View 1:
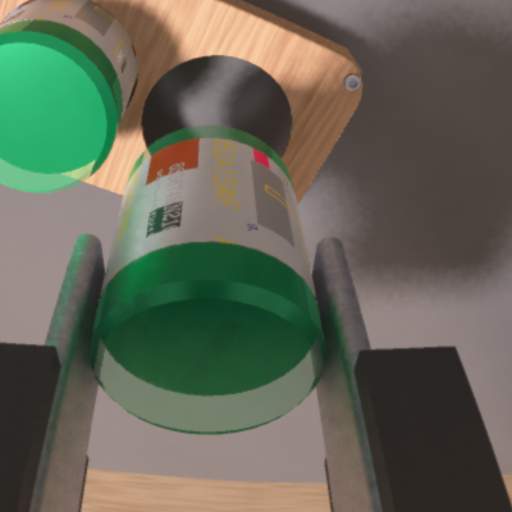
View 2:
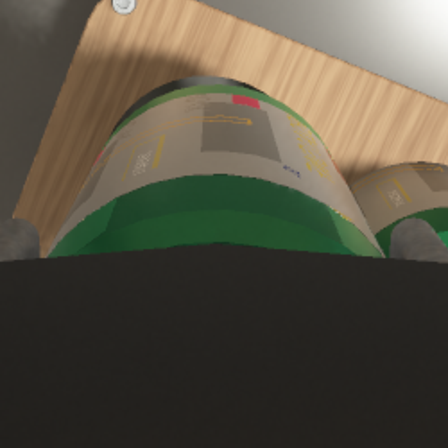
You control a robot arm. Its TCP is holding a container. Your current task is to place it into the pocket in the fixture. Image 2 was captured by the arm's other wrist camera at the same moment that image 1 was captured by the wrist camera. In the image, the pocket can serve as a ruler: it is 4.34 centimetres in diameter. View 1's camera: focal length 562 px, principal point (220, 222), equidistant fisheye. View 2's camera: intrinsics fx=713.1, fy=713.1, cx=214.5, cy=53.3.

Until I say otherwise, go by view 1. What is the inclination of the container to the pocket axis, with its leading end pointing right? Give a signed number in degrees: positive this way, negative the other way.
0
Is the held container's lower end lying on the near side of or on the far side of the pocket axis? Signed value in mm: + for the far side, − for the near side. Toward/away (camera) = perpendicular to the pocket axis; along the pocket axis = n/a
5.5
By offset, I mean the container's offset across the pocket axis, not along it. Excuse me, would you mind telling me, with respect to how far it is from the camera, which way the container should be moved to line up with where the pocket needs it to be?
Nearer the camera
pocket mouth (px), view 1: (216, 126)
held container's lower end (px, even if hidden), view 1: (209, 196)
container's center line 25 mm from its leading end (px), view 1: (208, 261)
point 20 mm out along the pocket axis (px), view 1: (217, 161)
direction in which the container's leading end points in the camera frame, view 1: [-0.01, -0.59, 0.81]
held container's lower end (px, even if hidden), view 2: (215, 204)
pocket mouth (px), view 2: (206, 179)
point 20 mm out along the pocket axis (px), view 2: (205, 217)
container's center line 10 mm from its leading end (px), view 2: (215, 229)
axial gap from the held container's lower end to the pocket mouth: 28.1 mm
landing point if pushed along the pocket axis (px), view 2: (215, 153)
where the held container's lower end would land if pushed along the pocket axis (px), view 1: (210, 143)
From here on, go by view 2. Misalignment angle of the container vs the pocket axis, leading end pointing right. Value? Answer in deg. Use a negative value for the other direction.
0
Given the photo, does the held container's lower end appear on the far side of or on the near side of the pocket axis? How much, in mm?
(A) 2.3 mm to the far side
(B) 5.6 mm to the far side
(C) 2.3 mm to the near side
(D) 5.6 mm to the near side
D
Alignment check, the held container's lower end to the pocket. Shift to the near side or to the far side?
far side
